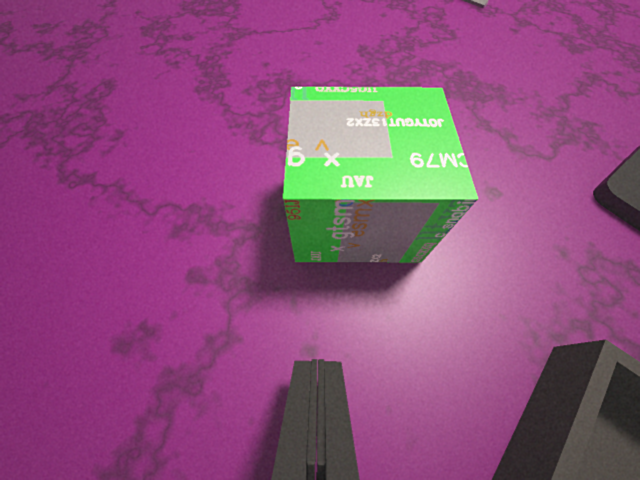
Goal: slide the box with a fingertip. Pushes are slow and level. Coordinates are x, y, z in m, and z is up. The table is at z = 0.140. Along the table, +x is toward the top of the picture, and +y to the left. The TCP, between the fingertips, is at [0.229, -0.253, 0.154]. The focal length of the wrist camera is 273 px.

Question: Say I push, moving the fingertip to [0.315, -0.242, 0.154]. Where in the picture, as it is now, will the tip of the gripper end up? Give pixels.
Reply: [298, 190]

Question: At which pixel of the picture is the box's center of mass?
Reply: [362, 182]

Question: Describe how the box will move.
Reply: It slides, and turns clockwise by about 40° (seen from above).

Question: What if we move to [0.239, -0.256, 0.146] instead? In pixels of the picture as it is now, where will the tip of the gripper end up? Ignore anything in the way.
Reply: [326, 349]

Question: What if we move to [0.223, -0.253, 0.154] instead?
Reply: [317, 393]
